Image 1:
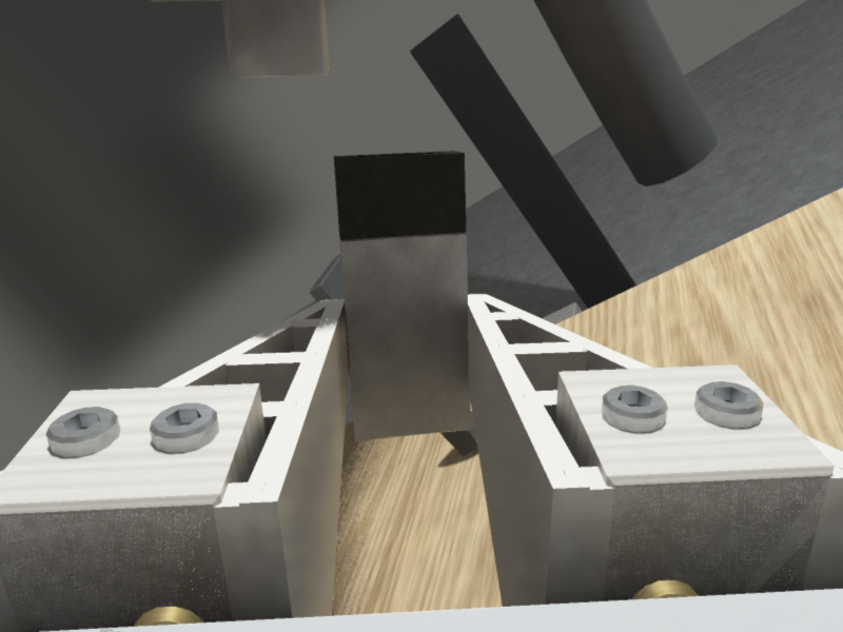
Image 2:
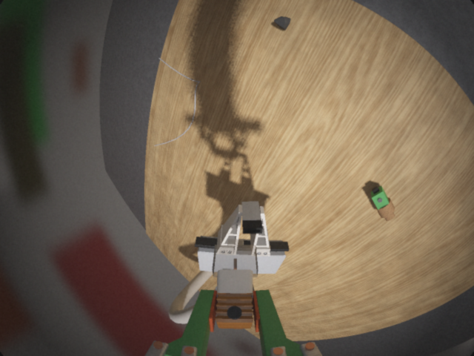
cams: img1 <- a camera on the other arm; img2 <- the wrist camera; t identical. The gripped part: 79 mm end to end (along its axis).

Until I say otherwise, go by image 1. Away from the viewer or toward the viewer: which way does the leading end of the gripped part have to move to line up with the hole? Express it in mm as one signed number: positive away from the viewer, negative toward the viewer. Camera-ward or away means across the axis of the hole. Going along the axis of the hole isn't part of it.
0.6
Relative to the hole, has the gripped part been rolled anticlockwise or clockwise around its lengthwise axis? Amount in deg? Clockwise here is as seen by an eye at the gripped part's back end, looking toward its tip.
0°
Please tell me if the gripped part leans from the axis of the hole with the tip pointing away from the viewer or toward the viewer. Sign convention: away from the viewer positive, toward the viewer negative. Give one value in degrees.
1
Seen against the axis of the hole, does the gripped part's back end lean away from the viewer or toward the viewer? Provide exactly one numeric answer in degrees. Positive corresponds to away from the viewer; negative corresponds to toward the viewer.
-1
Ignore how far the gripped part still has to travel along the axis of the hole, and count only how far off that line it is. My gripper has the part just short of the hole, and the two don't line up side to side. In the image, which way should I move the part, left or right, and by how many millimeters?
Right, 16.3 mm
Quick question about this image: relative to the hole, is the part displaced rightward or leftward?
It's displaced leftward.
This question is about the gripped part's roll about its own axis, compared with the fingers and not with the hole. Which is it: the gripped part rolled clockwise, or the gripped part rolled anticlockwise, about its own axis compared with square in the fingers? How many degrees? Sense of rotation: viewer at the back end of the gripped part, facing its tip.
0°
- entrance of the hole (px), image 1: (397, 154)
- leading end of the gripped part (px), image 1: (281, 76)
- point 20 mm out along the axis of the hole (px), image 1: (390, 12)
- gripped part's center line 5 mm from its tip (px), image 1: (277, 39)
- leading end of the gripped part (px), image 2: (235, 240)
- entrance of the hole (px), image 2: (252, 231)
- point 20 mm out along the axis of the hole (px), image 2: (254, 246)
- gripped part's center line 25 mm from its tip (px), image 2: (235, 262)
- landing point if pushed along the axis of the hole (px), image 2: (235, 231)
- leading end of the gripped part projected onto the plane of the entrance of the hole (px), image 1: (288, 159)
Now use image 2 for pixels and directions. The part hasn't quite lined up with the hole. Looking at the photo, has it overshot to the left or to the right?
It has overshot to the left.
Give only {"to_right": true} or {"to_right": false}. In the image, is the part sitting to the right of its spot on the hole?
{"to_right": false}
